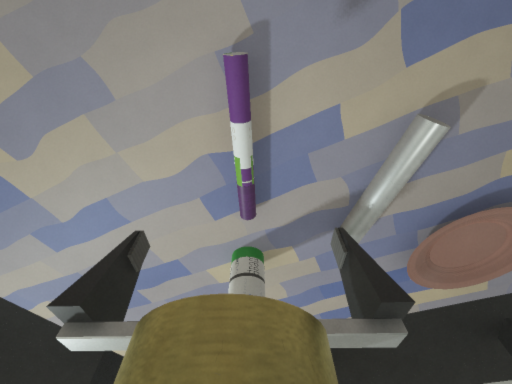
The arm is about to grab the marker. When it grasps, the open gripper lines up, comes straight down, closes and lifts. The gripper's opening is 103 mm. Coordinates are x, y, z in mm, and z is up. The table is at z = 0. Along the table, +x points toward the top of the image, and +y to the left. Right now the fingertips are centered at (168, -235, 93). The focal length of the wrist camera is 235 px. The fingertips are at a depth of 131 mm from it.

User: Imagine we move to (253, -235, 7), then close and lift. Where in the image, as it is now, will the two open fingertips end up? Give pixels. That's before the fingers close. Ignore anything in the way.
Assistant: (160, 46) and (321, 43)

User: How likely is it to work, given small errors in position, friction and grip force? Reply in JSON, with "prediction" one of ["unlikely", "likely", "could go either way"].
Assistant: {"prediction": "could go either way"}

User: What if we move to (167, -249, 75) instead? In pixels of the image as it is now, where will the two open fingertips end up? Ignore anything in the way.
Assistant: (181, 217) and (346, 214)

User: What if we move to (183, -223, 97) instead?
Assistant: (113, 224) and (316, 221)

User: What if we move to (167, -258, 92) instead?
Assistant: (190, 237) and (371, 235)

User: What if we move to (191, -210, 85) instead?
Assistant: (96, 196) and (290, 193)
